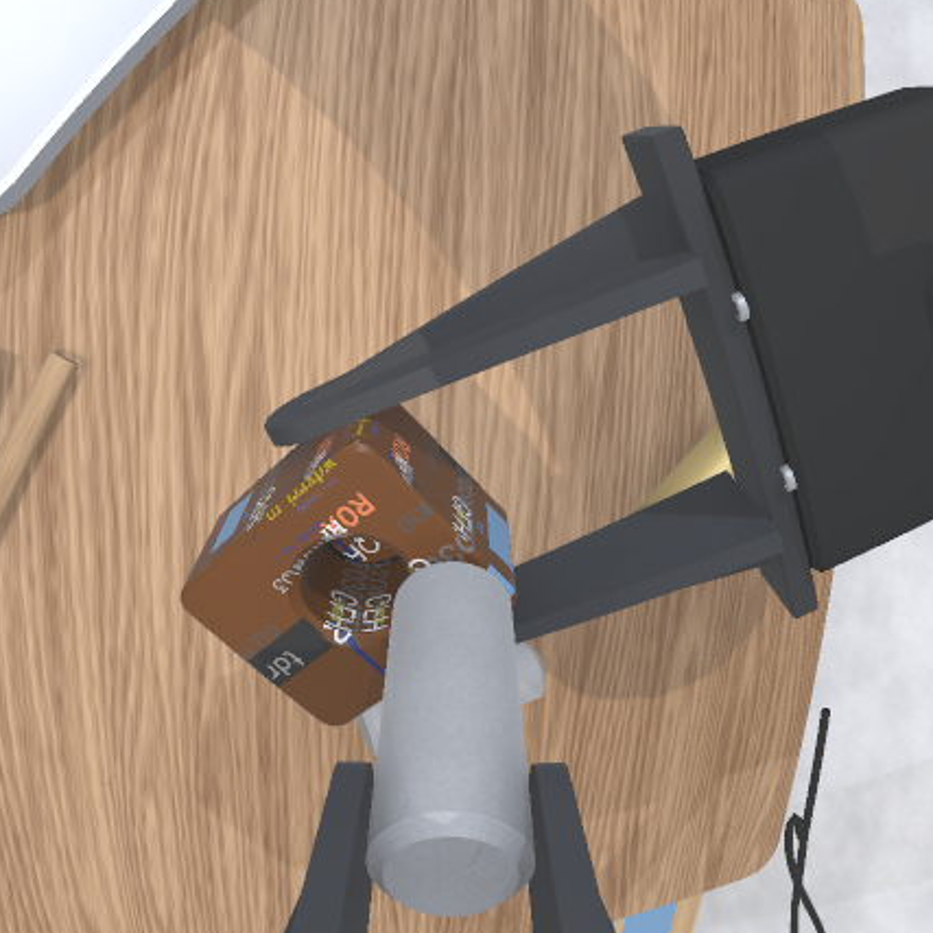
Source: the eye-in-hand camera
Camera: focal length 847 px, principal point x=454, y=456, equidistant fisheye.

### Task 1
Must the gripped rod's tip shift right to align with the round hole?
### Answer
No
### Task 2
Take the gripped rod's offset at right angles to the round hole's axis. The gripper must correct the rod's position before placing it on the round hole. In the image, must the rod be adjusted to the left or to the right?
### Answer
To the left
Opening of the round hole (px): x=354, y=592
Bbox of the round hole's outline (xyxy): [297, 542, 412, 639]
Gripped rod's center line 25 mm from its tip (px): x=451, y=704
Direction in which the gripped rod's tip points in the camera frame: [0.00, -0.41, 0.91]
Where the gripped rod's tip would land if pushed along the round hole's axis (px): x=452, y=597
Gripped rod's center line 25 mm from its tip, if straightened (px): x=451, y=704
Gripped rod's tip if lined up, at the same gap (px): x=353, y=600
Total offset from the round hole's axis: 16.4 mm
